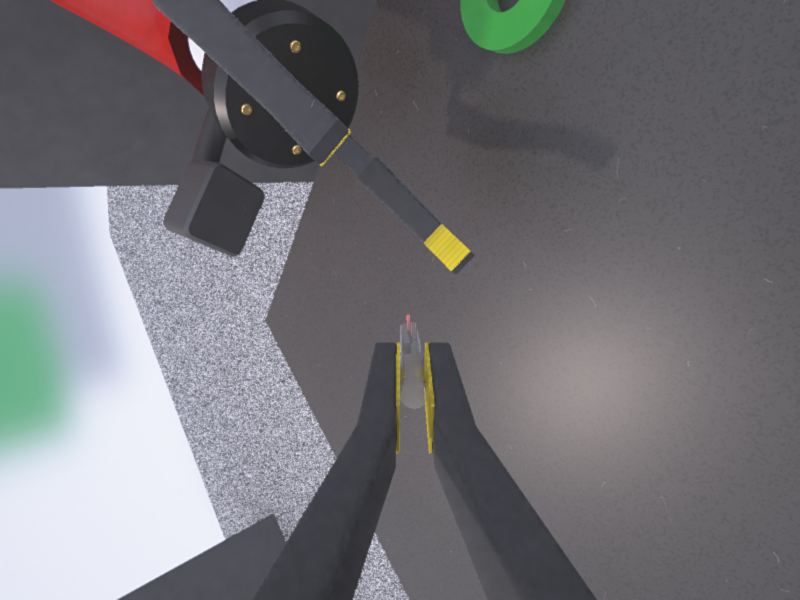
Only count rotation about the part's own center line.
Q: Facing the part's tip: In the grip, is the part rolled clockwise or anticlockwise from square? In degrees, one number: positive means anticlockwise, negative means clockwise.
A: -12
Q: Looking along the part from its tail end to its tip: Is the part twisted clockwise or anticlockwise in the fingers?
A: Anticlockwise
